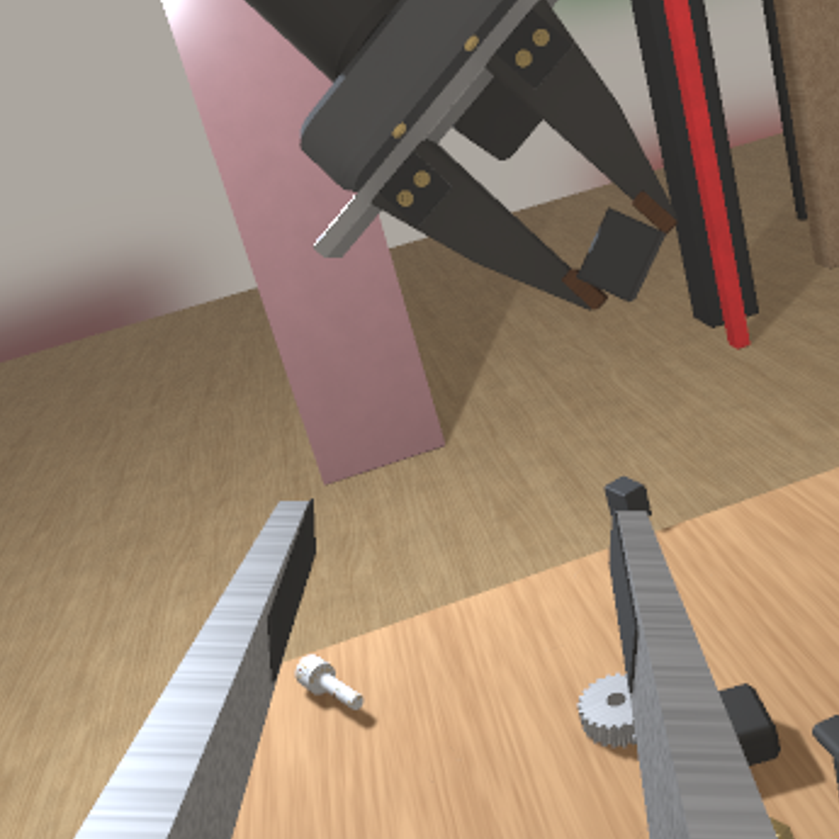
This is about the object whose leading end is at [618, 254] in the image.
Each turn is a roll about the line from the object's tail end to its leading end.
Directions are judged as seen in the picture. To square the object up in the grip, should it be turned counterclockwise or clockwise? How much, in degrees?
17° clockwise
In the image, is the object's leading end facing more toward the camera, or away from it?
toward
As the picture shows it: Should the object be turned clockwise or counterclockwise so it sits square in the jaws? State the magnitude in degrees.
17° clockwise
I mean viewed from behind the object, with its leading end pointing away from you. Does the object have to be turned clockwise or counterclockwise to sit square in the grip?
counterclockwise
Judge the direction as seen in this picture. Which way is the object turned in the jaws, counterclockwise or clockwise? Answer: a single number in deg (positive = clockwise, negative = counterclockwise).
-17
